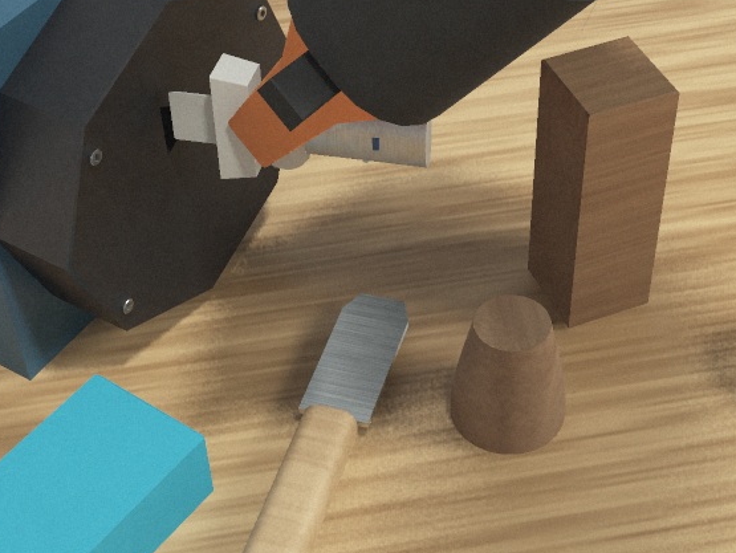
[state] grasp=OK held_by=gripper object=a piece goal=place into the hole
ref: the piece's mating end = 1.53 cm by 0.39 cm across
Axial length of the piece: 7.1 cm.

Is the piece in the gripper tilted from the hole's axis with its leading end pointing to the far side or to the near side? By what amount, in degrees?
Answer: Near side, 13°
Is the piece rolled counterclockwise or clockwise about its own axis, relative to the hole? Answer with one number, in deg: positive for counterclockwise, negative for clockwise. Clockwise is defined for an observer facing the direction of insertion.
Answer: -5
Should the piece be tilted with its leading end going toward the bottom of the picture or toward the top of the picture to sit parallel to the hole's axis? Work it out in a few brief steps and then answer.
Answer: Leading end at (173, 111)
50 mm back along its center line: (351, 132)
If it were straight, that would be at (326, 172)
The difference has a component of 48.0 px toward the top of the picture
At about 3.83 px/mm, that's 48.0 / 3.83 = 12.5 mm
Its back end leans asin(12.5 / 50) = 14° that way, so its leading end points toward the bottom of the picture
=> Up
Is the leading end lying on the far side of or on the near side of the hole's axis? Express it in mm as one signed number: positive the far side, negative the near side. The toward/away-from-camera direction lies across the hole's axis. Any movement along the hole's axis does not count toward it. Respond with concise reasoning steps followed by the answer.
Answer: Leading end at (173, 111), hole at (169, 127)
Gap along the axis ≈ 2.9 mm
Pushed straight in, it lands at (165, 108)
Its miss has a component of 10.9 px to the near side
Scale that way ≈ 2.01 px/mm
Offset = 10.9 / 2.01 = 5.4 mm
=> -5.4
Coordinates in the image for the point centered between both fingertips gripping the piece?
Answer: (266, 129)
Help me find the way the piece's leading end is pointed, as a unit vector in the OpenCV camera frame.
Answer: [-0.97, -0.13, 0.21]
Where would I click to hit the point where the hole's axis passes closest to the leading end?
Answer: (177, 130)
